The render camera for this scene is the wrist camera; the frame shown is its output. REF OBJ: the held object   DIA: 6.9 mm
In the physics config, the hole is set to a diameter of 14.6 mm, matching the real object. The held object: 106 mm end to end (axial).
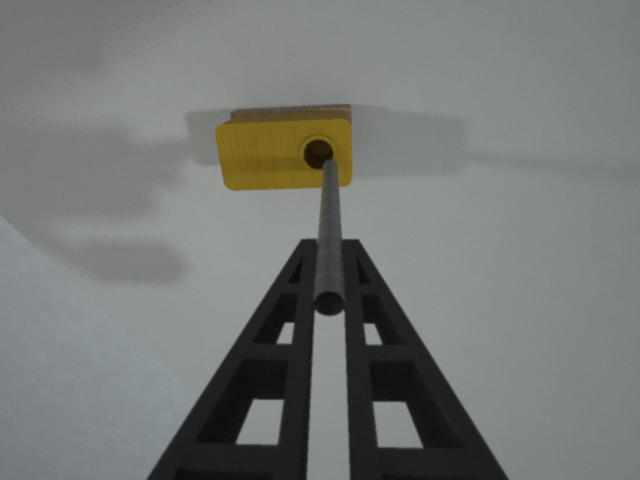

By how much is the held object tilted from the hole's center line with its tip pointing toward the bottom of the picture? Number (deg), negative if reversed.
0

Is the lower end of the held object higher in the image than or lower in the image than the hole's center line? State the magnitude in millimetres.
Lower, 4.8 mm

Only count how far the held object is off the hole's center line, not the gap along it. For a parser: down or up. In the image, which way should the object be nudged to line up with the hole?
up

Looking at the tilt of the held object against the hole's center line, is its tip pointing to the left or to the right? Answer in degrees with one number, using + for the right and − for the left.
0
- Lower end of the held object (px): (330, 166)
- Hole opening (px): (318, 154)
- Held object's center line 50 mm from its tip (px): (330, 204)
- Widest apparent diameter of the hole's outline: 30 px
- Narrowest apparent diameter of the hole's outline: 30 px
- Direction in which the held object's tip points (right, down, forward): [0.03, -0.46, 0.89]
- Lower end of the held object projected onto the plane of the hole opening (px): (330, 164)
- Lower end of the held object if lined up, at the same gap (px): (318, 156)
